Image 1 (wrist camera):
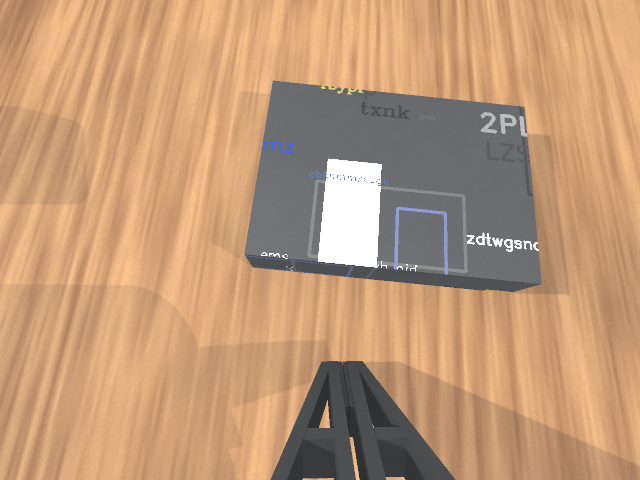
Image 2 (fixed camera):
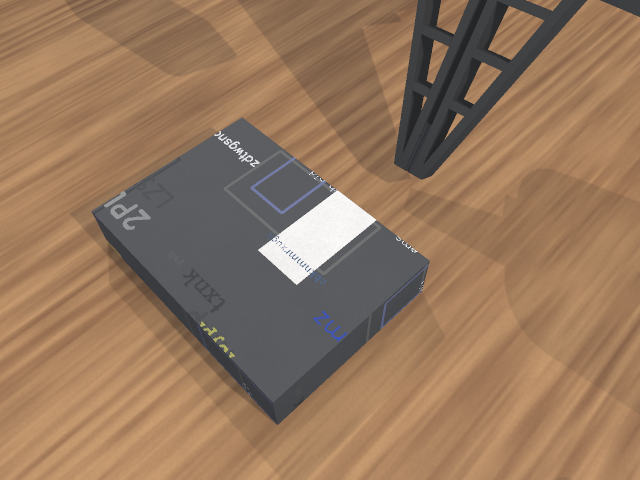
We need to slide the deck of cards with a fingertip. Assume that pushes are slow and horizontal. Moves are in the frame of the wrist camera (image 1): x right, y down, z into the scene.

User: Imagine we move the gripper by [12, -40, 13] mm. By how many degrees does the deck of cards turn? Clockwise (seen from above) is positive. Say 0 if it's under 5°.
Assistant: 0

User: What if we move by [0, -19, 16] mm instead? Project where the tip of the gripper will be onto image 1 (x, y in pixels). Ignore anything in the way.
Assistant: [338, 298]

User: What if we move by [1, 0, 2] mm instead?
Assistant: [345, 372]
